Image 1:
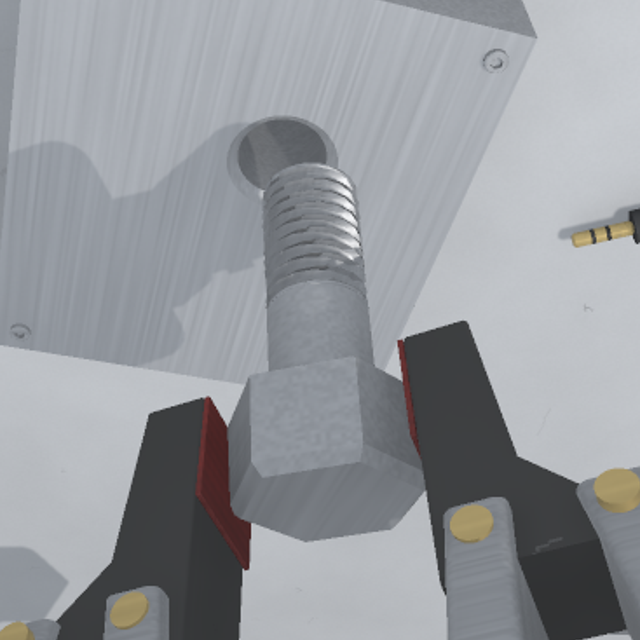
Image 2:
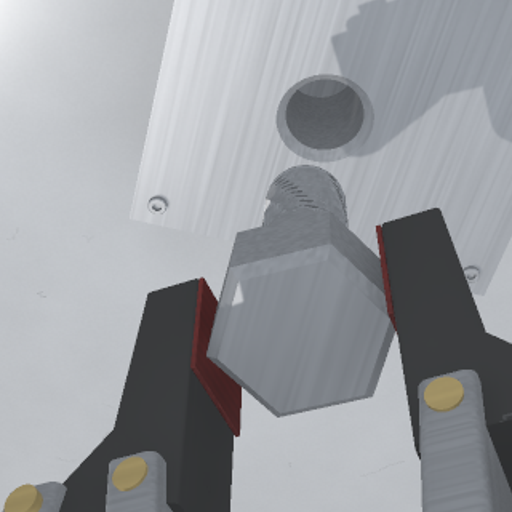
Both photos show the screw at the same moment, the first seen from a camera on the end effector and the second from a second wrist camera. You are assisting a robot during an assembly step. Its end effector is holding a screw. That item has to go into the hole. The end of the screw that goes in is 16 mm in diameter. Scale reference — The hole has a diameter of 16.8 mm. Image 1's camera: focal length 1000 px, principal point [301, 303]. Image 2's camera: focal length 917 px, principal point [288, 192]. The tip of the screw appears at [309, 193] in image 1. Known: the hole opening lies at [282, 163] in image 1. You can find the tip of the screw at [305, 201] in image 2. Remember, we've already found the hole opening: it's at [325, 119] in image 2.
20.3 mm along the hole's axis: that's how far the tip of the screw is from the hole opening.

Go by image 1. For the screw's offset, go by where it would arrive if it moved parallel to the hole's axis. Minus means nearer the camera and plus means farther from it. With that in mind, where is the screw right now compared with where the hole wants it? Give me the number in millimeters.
-8 mm

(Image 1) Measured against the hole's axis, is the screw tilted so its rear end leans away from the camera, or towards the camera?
away

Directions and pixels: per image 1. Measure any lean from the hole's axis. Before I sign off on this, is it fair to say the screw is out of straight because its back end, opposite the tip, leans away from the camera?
Yes

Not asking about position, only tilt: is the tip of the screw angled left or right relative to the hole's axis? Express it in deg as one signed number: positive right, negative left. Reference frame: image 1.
-1

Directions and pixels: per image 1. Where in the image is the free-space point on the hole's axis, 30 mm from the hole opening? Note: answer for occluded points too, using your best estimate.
[284, 268]

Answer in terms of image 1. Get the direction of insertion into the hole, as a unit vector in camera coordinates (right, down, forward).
[-0.02, -0.68, 0.74]

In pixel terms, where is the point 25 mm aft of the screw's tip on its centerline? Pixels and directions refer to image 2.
[304, 251]

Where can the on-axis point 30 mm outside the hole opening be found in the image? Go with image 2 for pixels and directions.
[330, 191]

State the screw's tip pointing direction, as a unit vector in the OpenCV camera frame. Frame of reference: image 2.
[0.02, -0.34, 0.94]

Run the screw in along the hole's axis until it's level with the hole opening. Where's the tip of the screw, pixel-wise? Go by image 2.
[304, 152]

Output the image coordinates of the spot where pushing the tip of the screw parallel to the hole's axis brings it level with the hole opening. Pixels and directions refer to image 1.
[306, 126]

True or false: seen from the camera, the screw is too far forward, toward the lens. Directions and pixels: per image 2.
False

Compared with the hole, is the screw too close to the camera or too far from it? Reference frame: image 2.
Too far
